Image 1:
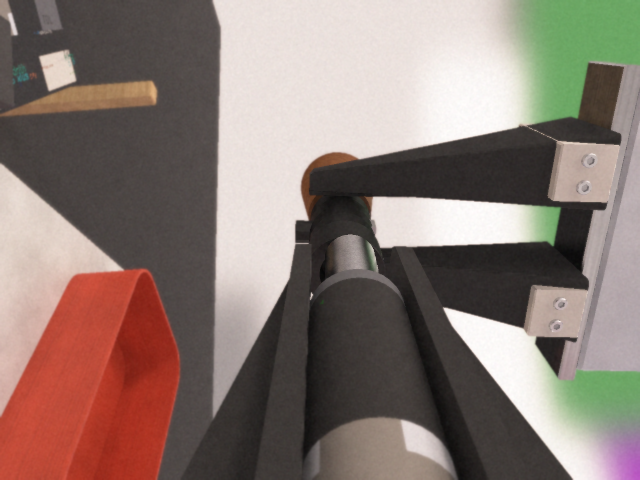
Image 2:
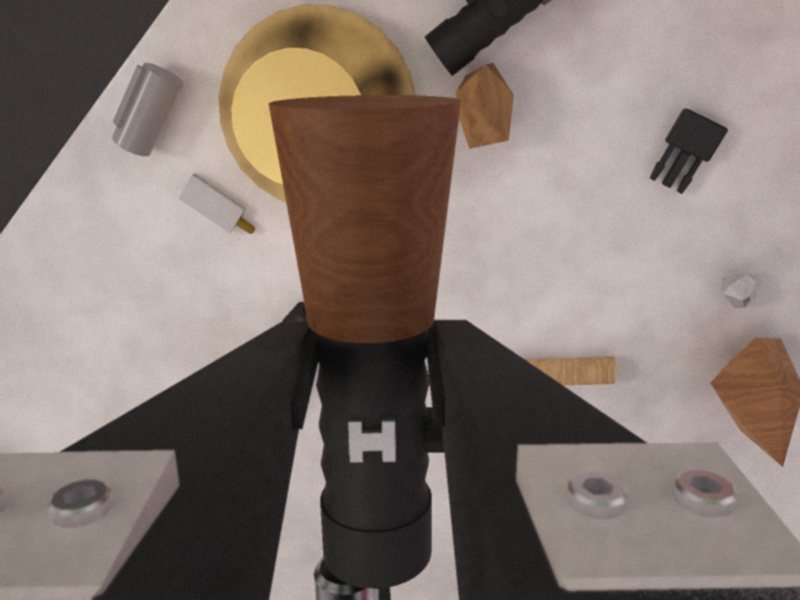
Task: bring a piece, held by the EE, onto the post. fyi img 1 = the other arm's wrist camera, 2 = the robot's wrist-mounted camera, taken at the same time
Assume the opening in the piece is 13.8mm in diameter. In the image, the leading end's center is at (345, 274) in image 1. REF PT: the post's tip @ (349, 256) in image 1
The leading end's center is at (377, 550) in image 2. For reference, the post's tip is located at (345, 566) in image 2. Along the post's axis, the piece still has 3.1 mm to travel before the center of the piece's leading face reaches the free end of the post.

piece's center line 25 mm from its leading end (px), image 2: (374, 440)
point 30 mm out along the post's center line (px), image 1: (345, 219)
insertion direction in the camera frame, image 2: [0.01, 0.94, 0.34]
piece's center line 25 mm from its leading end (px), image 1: (342, 240)
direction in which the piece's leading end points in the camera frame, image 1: [0.01, 0.37, -0.93]
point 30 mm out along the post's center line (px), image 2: (339, 433)
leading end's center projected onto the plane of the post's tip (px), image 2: (377, 563)
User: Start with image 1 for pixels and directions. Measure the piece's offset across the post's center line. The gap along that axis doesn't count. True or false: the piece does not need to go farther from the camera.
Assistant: True
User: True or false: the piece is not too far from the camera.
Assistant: False
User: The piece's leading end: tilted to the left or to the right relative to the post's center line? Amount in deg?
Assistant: 0°
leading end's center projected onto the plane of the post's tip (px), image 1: (345, 278)
